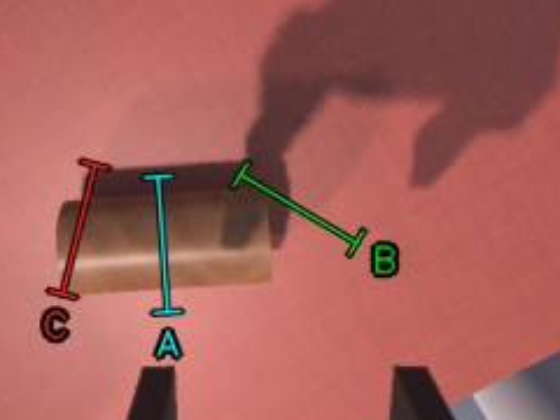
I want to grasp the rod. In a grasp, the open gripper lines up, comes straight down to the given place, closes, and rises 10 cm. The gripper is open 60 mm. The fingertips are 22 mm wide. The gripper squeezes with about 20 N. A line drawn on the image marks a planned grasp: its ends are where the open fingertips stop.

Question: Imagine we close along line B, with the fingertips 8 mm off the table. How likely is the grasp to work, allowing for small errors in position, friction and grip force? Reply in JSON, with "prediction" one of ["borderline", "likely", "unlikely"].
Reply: {"prediction": "unlikely"}
